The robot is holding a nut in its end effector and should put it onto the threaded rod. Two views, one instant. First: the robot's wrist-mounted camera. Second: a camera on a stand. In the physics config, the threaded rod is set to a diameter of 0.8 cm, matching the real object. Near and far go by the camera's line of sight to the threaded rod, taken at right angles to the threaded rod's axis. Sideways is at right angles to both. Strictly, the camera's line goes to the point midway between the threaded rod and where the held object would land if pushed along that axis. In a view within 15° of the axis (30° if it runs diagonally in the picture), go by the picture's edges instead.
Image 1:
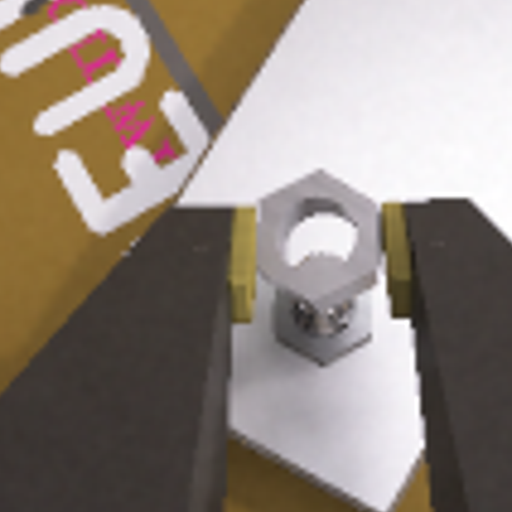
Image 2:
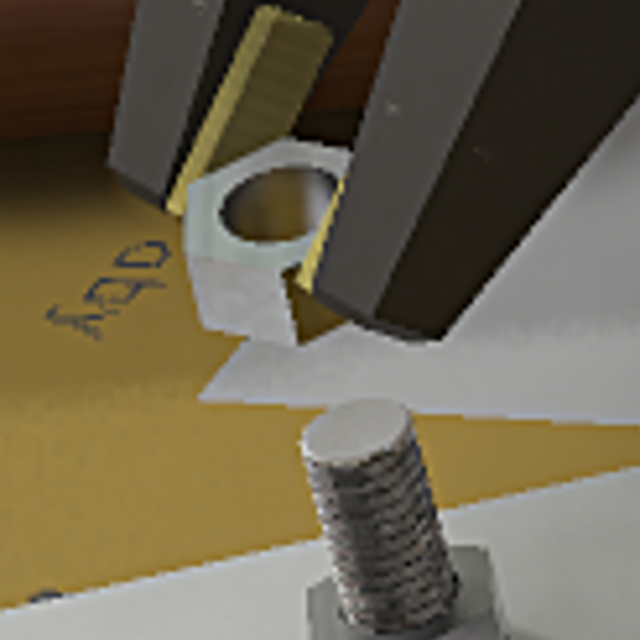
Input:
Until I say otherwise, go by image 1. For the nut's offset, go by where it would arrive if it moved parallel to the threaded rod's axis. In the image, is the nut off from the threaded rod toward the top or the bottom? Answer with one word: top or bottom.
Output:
top
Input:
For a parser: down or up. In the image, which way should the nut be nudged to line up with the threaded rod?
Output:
down
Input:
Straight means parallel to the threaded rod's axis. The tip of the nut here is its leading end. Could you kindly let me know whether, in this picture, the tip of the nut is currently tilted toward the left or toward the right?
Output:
The tip is tilted toward the right.
